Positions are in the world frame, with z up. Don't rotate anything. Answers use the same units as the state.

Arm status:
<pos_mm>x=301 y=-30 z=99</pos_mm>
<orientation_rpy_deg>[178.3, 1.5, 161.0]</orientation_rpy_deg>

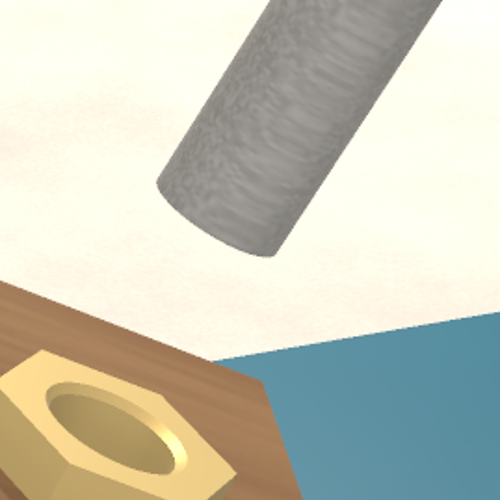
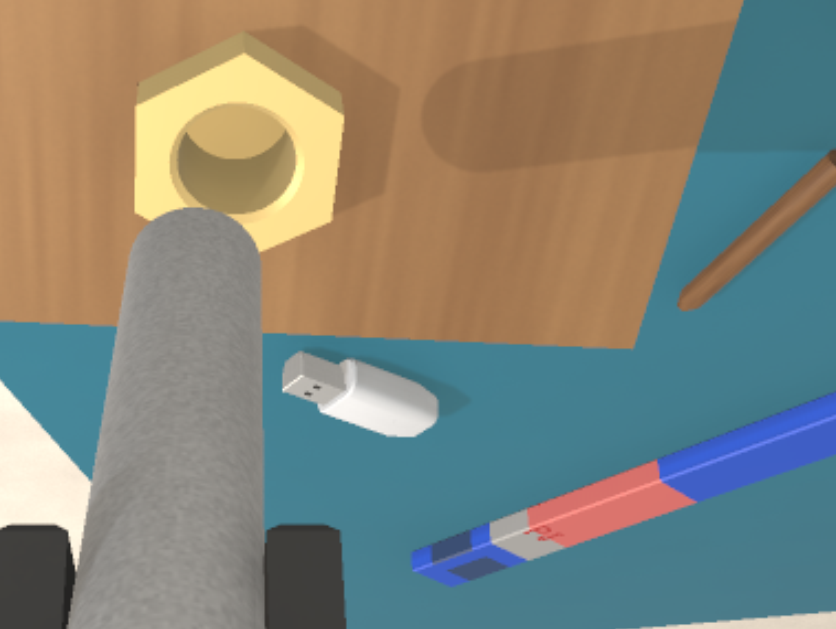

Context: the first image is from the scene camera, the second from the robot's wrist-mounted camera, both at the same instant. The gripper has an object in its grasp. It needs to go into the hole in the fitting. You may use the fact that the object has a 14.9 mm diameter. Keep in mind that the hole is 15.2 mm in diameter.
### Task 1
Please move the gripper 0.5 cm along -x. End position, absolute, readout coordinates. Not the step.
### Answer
x=296 y=-30 z=99

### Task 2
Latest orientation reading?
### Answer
[178.3, 1.5, 161.0]
